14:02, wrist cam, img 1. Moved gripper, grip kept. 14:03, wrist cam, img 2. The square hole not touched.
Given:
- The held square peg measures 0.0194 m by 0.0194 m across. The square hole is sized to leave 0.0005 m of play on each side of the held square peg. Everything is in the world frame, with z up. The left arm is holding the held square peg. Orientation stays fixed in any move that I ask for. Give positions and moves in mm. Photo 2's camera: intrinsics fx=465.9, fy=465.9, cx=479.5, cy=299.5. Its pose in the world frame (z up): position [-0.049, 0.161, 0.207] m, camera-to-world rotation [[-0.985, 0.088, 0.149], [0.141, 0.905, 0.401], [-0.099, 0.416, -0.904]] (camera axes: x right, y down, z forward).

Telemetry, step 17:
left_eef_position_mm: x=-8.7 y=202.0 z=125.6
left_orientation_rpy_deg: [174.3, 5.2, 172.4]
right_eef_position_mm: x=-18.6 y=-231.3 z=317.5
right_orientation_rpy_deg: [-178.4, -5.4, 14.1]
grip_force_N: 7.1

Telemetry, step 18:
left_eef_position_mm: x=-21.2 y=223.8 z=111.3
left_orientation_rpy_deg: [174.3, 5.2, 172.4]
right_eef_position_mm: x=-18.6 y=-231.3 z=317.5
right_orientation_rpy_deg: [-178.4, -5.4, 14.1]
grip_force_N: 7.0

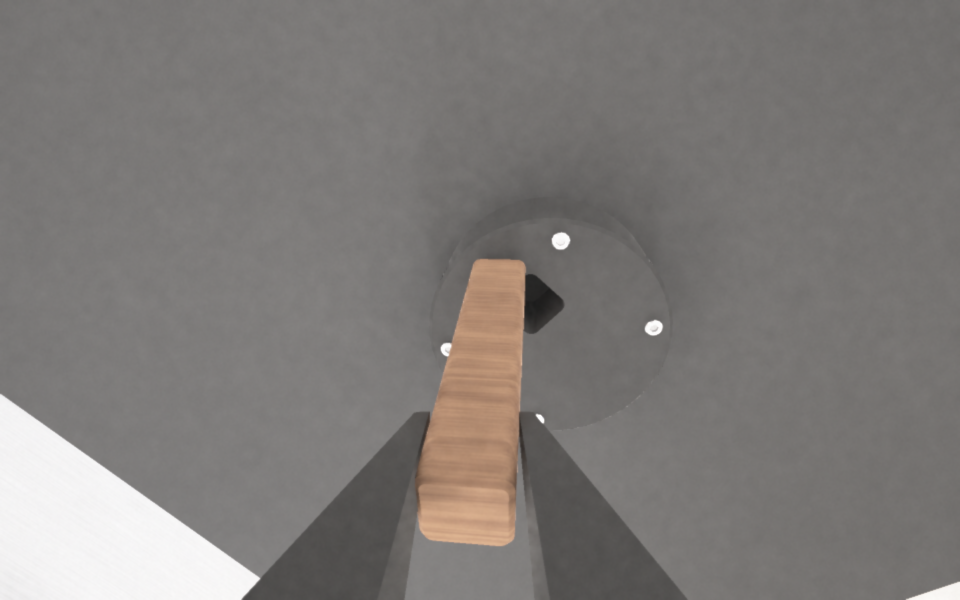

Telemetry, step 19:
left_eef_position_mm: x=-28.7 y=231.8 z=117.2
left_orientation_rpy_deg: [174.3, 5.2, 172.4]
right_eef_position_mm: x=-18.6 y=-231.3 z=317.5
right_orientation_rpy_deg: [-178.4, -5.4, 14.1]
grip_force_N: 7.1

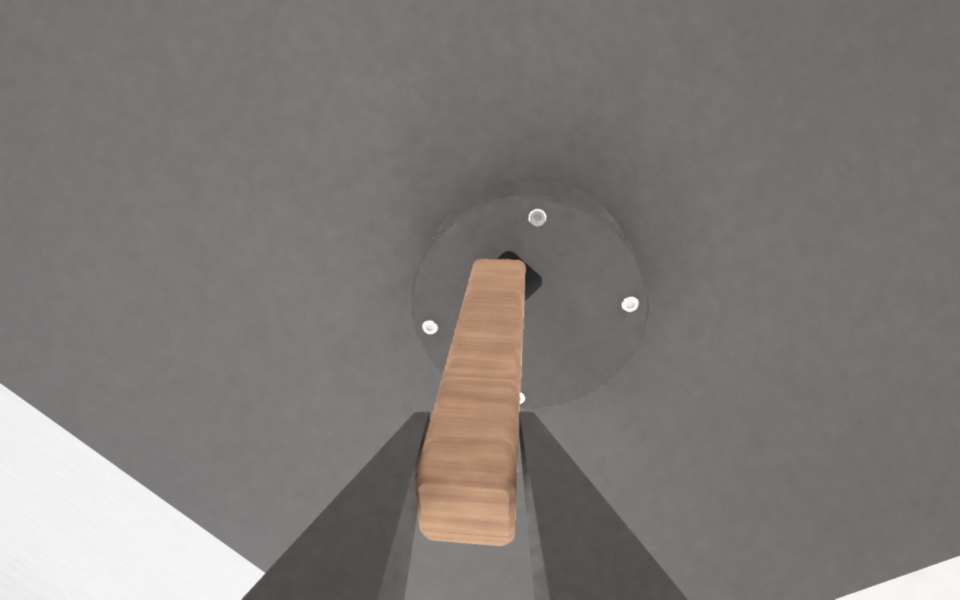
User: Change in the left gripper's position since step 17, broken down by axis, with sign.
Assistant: x=-20.0 y=29.8 z=-8.4
